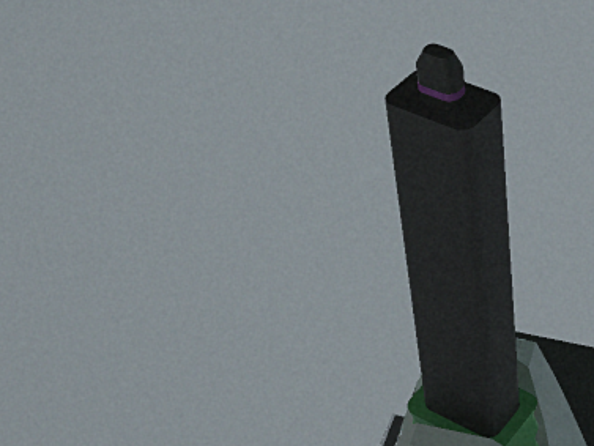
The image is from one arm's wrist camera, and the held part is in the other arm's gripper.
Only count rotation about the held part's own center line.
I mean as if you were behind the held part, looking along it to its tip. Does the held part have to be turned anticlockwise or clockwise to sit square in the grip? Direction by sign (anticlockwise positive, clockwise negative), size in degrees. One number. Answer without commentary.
-20
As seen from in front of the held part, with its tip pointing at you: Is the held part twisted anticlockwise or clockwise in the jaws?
clockwise
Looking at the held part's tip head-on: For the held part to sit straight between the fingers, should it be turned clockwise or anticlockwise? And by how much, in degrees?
anticlockwise, 20°
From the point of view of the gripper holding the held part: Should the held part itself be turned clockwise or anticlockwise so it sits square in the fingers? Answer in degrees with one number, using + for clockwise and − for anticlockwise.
20
